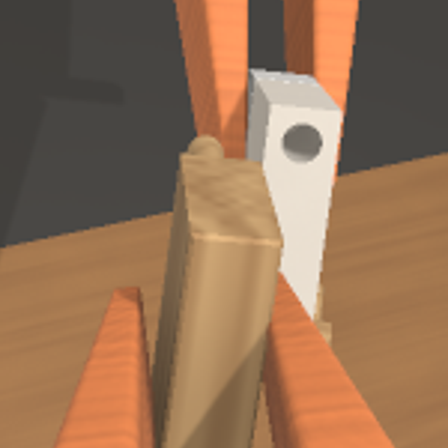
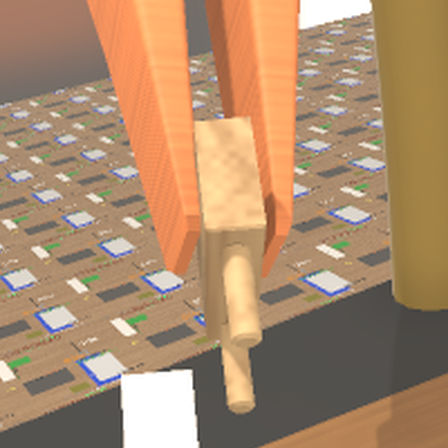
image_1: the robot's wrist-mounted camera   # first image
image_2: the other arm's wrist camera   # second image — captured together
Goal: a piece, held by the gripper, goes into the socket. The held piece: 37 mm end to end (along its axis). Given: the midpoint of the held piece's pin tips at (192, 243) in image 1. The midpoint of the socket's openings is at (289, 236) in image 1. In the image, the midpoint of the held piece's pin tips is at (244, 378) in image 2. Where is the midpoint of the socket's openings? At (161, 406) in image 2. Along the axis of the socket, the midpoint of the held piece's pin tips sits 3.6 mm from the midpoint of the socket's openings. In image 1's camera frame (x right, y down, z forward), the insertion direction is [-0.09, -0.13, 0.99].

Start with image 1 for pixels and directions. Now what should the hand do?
Swing the piece's tail end 3 degrees to the right and 6 degrees toward the viewer, pivoting on its leading end. Shift the piece 12 mm to the right and 5 mm away from the viewer. Then slide it straight in.

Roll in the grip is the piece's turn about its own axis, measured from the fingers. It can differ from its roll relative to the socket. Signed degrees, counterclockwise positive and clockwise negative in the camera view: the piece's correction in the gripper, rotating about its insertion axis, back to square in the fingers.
12°
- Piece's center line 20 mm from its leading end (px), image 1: (202, 323)
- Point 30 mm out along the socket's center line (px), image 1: (330, 329)
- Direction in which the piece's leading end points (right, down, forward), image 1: [-0.08, -0.25, 0.97]
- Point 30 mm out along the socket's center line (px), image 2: (148, 229)
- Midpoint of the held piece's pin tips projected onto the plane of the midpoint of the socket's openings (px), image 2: (246, 401)
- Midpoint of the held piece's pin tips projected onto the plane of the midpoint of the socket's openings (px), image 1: (190, 234)

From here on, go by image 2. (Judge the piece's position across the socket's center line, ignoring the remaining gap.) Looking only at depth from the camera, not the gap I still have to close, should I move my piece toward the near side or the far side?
Toward the near side.

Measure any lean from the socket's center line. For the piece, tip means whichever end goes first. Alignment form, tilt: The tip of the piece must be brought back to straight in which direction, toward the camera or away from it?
The tip must be brought back 7° away from the camera.

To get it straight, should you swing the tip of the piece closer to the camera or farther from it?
farther
